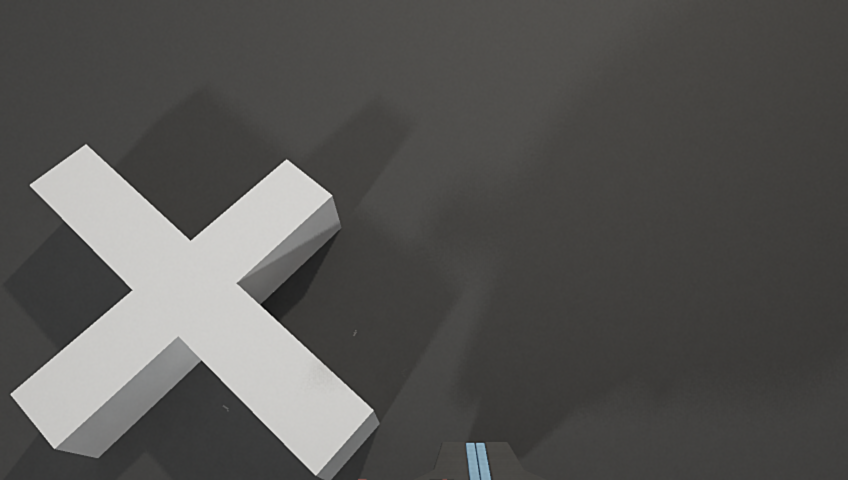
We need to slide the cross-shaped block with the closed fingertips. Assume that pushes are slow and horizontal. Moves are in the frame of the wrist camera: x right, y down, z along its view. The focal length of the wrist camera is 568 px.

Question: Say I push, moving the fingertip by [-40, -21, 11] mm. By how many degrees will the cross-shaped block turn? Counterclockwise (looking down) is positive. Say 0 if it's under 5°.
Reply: 0
